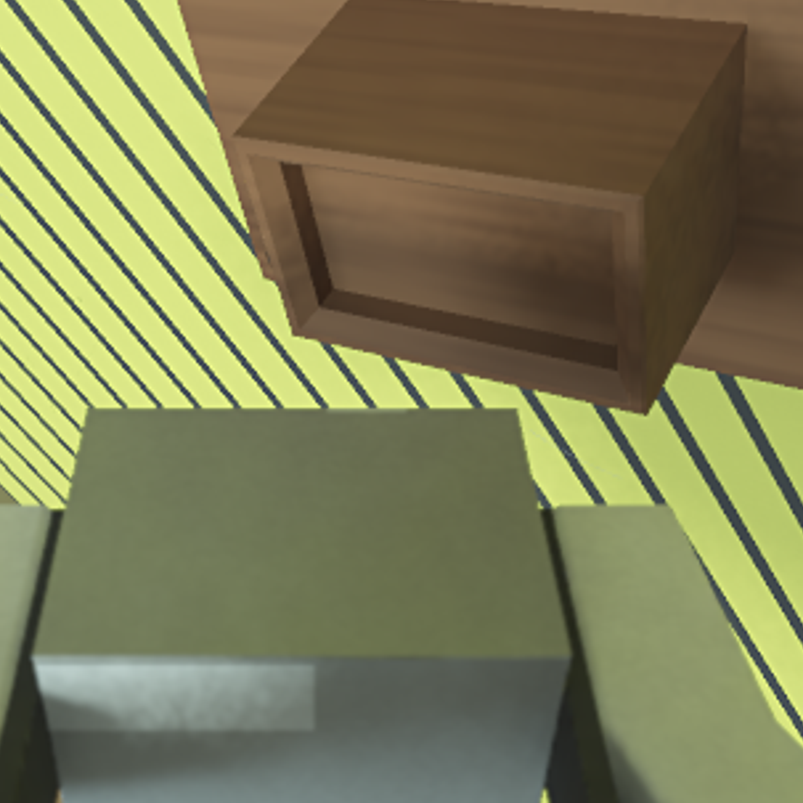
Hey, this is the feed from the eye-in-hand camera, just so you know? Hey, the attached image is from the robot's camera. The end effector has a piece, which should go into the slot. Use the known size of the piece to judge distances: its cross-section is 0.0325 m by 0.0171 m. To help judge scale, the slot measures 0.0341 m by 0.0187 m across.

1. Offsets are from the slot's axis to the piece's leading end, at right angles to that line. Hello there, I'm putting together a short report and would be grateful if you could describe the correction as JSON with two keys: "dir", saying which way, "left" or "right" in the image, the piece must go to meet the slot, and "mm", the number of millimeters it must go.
{"dir": "left", "mm": 0.7}

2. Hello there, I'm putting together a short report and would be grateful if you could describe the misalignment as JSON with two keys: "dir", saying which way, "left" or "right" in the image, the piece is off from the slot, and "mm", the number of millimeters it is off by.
{"dir": "right", "mm": 0.7}

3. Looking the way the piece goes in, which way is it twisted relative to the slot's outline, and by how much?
Clockwise, 10°

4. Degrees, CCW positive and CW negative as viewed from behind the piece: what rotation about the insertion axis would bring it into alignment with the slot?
10°

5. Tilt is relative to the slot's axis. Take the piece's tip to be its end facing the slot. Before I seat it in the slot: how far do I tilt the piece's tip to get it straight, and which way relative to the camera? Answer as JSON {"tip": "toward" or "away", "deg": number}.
{"tip": "toward", "deg": 28}

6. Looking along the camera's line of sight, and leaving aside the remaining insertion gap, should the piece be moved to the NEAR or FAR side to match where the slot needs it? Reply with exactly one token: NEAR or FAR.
FAR

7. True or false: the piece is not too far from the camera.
True

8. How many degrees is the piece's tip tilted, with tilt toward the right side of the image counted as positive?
-20°

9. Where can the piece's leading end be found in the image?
(302, 496)

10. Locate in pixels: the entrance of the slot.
(438, 279)

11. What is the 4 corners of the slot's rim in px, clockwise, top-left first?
(268, 174), (602, 227), (610, 385), (310, 319)

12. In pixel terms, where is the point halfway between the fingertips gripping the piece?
(302, 556)

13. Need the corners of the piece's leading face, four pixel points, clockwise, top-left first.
(87, 406), (517, 406), (494, 575), (110, 575)

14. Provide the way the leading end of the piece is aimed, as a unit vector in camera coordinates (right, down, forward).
[0.00, -0.68, 0.74]

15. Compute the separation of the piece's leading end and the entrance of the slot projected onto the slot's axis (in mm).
33.0 mm

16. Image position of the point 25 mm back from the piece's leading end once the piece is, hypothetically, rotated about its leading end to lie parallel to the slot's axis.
(131, 748)

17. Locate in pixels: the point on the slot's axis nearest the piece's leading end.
(268, 529)

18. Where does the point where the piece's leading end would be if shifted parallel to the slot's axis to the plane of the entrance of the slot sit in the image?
(478, 235)
